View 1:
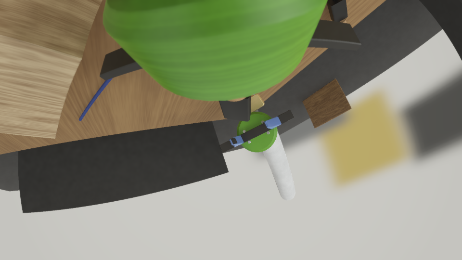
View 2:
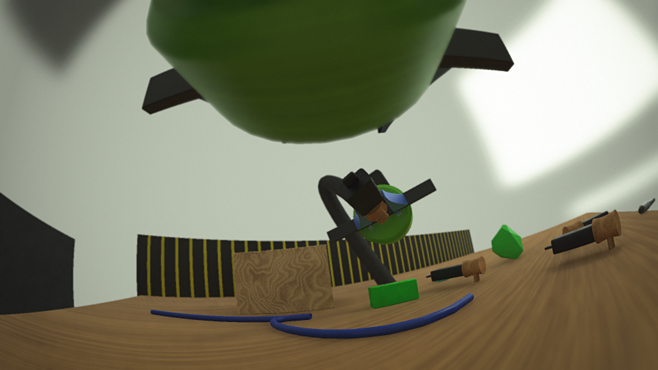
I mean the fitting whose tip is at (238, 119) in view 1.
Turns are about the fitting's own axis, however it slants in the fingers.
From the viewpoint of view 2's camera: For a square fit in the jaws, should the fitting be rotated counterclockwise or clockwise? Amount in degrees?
Clockwise, 15 deg
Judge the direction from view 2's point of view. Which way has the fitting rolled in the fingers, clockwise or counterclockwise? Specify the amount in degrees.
Counterclockwise, 15 deg
